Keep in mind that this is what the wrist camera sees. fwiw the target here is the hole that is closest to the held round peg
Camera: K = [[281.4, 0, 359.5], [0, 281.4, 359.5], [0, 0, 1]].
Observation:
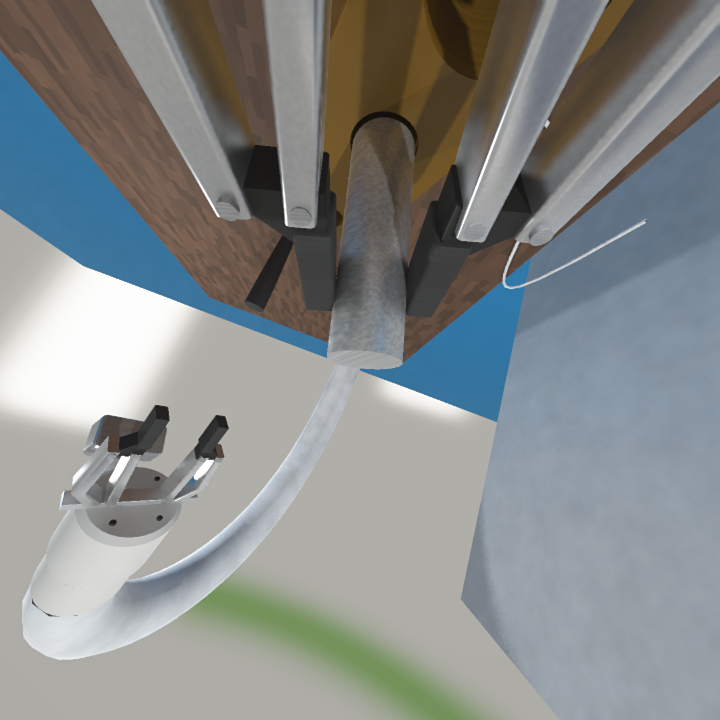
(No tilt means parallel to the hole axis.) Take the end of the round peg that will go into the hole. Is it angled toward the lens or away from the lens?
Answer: Away from the lens
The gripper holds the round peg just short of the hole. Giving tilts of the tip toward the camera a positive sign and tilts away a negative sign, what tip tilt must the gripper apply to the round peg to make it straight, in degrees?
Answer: +5.0°
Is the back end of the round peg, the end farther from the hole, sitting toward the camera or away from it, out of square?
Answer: Toward the camera
